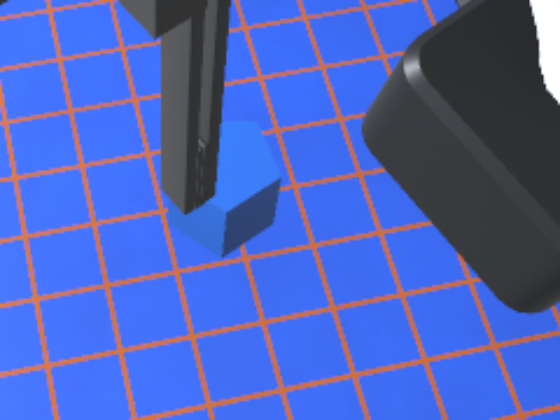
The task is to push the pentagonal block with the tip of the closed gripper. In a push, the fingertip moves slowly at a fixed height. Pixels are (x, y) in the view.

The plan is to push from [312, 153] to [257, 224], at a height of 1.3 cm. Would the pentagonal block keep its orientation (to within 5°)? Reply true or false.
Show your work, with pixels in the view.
In the view, it goes mostly down.
The center of mass is at [222, 185]. Projected to the push's height, it's at [221, 195].
The push's line passes right of the center of mass.
Pushing down, right of the center of mass, turns it clockwise.
Answer: false
